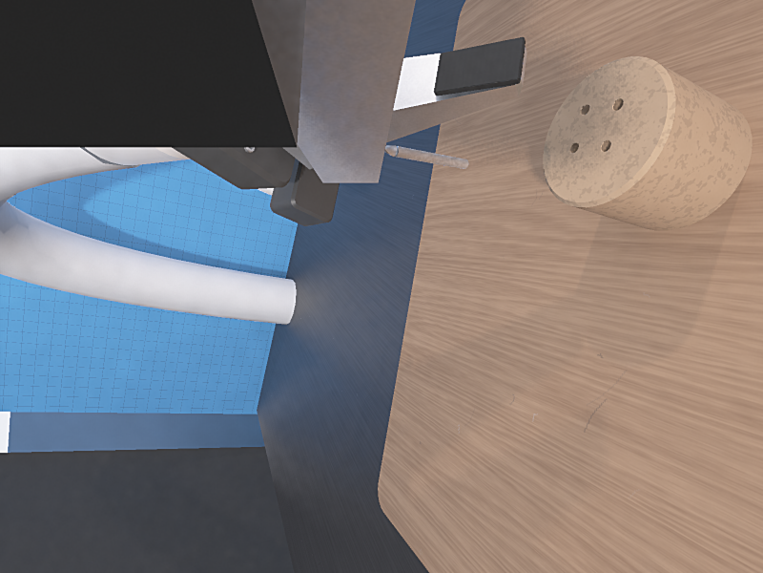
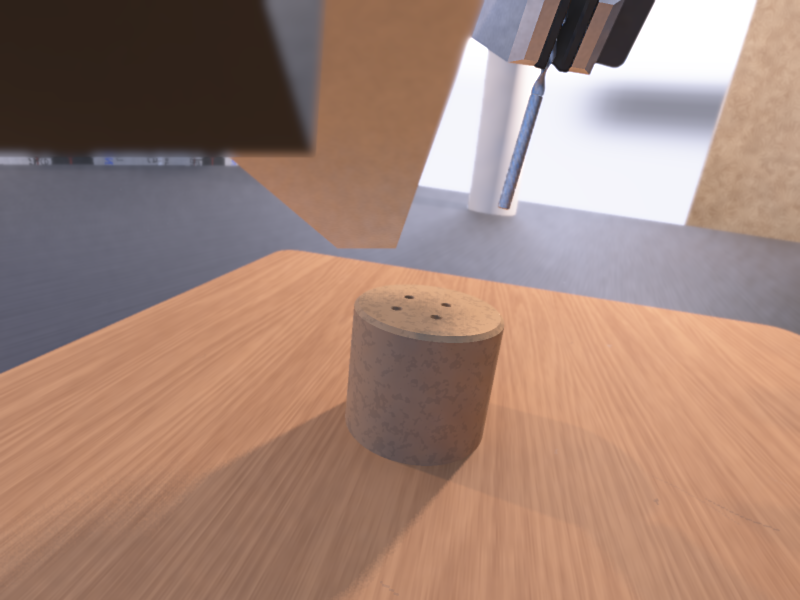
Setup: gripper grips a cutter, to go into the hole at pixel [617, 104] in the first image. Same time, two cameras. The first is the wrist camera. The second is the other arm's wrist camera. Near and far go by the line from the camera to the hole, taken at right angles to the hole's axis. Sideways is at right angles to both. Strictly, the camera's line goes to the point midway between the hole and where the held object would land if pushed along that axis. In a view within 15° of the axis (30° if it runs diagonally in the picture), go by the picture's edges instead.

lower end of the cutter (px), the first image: (466, 164)
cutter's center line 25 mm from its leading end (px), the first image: (397, 151)
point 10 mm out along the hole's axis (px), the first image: (595, 94)
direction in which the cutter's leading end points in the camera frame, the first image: [0.89, 0.02, 0.46]
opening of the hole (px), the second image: (409, 297)
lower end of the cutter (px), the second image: (503, 208)
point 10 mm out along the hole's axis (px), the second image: (412, 267)
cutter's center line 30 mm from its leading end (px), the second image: (543, 73)
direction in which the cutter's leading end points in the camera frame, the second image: [-0.22, 0.93, 0.30]
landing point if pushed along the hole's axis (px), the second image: (479, 338)
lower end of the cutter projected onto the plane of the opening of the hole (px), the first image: (544, 189)
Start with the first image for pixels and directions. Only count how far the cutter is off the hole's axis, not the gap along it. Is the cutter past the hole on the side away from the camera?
Yes
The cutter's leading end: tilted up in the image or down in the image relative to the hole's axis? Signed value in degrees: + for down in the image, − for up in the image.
-5
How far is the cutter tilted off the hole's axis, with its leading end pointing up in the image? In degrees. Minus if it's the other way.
5
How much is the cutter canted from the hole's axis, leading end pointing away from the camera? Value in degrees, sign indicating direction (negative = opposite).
4
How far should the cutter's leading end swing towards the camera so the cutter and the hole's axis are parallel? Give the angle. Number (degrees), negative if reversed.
4
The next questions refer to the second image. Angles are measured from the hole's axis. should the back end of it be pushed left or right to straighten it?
left
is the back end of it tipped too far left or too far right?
right
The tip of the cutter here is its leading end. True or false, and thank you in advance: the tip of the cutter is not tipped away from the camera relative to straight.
True
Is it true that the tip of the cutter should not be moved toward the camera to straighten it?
Yes
